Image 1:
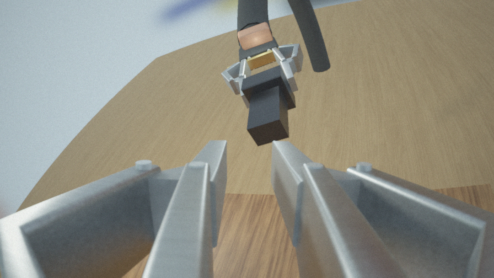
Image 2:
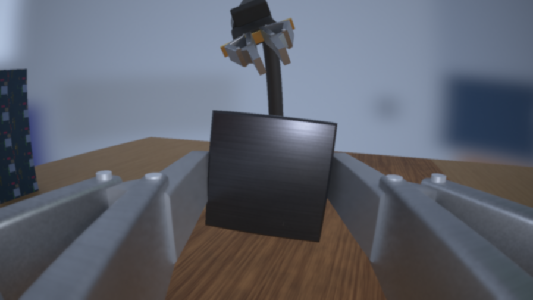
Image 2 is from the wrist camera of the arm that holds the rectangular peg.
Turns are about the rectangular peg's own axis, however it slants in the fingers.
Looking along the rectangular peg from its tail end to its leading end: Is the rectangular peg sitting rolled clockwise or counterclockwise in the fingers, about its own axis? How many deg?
clockwise, 5°
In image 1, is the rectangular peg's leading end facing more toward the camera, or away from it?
toward
